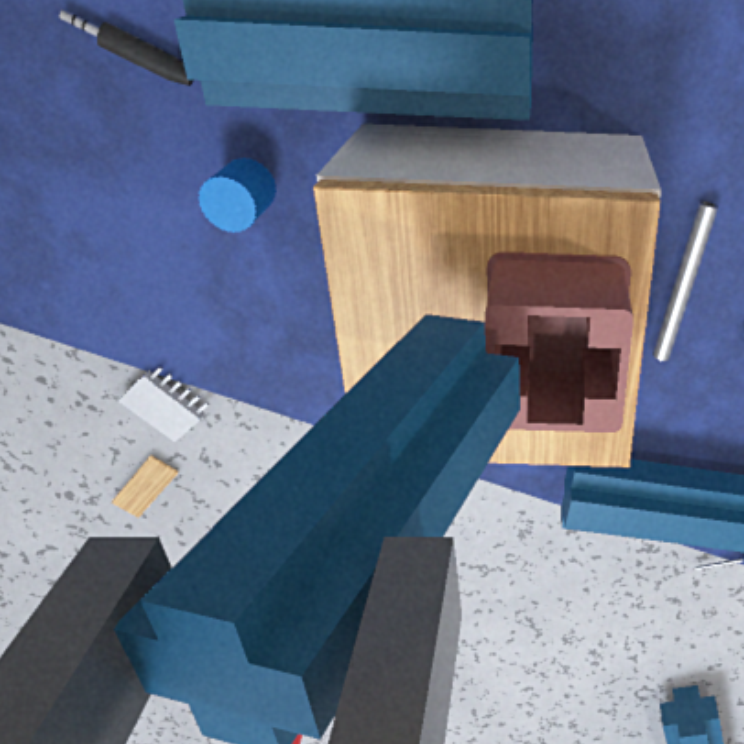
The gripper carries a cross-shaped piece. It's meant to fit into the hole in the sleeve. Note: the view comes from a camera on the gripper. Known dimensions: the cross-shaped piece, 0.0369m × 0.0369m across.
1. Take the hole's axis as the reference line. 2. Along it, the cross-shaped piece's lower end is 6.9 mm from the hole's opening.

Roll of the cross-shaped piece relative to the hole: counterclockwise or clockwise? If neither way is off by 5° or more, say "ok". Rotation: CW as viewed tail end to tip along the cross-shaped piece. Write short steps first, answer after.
Across its tip, its midline runs from [402, 366] to [519, 384]
Matched to the hole, that would run from [401, 365] to [519, 386]
So it's rolled about 2° counterclockwise
Final answer: ok

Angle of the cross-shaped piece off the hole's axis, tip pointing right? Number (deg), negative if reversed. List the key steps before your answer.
Tip at [459, 375]
50 mm back along its center line: [382, 474]
If it were straight, that would be at [437, 481]
The difference has a component of 57.0 px left
At about 4.22 px/mm, that's 57.0 / 4.22 = 13.5 mm
Its tail end leans asin(13.5 / 50) = 16° that way, so its tip points right
Final answer: +16
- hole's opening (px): [557, 372]
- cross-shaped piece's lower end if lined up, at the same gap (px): [556, 384]
